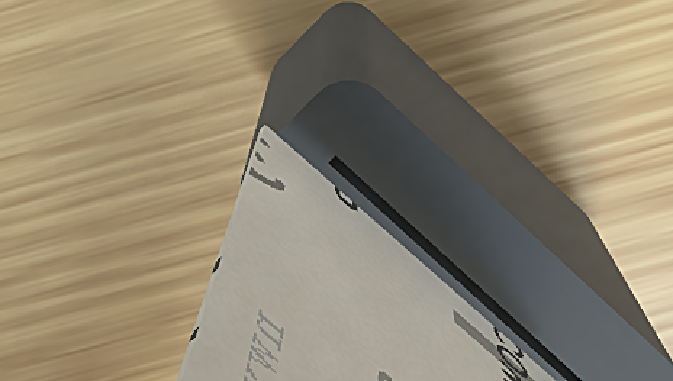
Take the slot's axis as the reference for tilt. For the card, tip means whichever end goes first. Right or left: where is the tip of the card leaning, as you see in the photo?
right

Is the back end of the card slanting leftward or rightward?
It slants leftward.

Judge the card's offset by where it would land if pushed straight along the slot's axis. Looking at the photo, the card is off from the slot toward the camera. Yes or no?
Yes

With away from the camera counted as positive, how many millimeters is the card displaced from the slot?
-8 mm

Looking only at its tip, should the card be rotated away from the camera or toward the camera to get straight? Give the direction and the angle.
Away from the camera, 2°

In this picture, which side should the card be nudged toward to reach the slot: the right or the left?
It should be nudged toward the right.

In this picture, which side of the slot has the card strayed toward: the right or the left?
It has strayed toward the left.

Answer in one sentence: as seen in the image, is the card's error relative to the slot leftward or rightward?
Its error is leftward.
